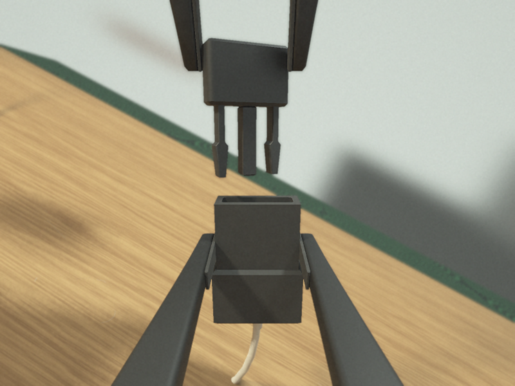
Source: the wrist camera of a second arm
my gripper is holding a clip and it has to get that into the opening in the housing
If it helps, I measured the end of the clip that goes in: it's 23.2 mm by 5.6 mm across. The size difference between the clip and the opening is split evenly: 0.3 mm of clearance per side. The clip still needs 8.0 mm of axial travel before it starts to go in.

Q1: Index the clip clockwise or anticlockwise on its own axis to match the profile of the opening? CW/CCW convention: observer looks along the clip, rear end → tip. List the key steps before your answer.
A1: Across its tip, its midline runs from [217, 176] to [274, 173]
Matched to the opening, that would run from [216, 174] to [277, 174]
So it's rolled about 22° anticlockwise
Answer: Clockwise
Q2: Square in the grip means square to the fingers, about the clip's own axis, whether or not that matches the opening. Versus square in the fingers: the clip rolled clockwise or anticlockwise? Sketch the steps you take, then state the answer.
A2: Across its tip, its midline runs from [217, 176] to [274, 173]
Square in the fingers, that would run from [216, 174] to [277, 174]
So it's rolled about 22° anticlockwise
Answer: Anticlockwise
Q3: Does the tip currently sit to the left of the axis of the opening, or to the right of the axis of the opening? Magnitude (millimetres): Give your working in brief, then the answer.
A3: Tip at [247, 174], opening at [257, 199]
Gap along the axis ≈ 8.0 mm
Pushed straight in, it lands at [247, 197]
Its miss has a component of 10.2 px to the left
Scale that way ≈ 2.93 px/mm
Offset = 10.2 / 2.93 = 3.5 mm
Answer: Left, 3.5 mm
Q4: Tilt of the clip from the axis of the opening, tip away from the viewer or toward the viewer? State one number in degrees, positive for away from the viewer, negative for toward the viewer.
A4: -2
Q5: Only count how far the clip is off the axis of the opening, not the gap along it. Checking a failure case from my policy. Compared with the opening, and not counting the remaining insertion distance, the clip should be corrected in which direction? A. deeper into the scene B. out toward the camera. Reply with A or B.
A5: B
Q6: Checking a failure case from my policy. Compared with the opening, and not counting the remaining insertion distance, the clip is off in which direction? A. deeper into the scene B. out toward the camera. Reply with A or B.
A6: A
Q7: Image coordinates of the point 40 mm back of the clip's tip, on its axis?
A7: [246, 47]
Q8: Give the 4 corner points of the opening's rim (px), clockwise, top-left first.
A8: [223, 197], [291, 197], [293, 202], [221, 202]
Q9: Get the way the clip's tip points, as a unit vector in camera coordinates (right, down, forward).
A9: [0.00, 0.98, 0.22]
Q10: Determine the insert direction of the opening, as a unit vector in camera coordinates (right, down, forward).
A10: [0.00, 0.97, 0.26]
